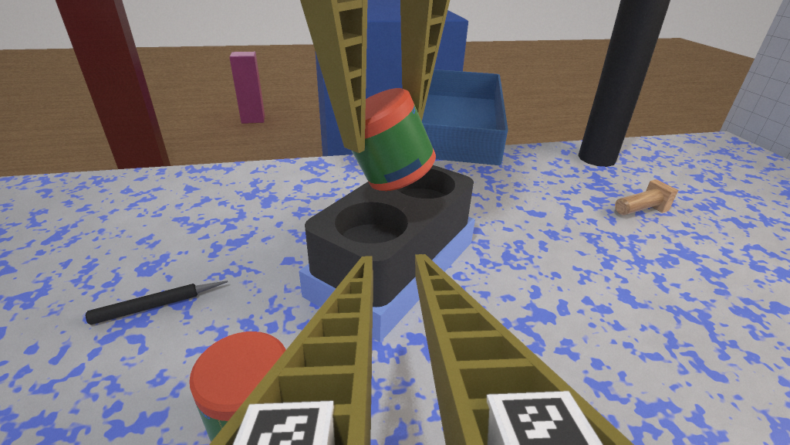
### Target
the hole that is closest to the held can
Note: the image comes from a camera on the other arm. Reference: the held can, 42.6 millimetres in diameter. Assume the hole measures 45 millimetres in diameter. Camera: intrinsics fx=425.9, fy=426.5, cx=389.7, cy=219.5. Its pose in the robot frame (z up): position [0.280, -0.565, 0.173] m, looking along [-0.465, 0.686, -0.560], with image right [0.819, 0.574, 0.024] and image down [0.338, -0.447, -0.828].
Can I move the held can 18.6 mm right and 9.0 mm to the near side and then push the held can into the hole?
Not yet. That move goes the wrong way. Tilt the held can's top 26° right, pivoting on its bottom. Move the held can 18.6 mm left and 9.0 mm to the near side. Then slide it straight in.

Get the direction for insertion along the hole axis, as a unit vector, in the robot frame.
[0.00, 0.00, -1.00]

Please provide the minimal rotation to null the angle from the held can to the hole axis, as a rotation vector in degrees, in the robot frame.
[-14, 22, 0]

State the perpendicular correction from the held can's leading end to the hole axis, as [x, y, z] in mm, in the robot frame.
[-10.2, -18.0, 0.0]
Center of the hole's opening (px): [371, 221]
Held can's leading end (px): [403, 171]
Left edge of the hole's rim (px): [335, 220]
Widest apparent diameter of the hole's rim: 73 px
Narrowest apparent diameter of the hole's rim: 41 px
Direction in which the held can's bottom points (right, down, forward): [0.41, 0.77, 0.49]
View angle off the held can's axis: 65°
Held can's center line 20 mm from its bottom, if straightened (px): [404, 140]
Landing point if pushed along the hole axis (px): [401, 214]
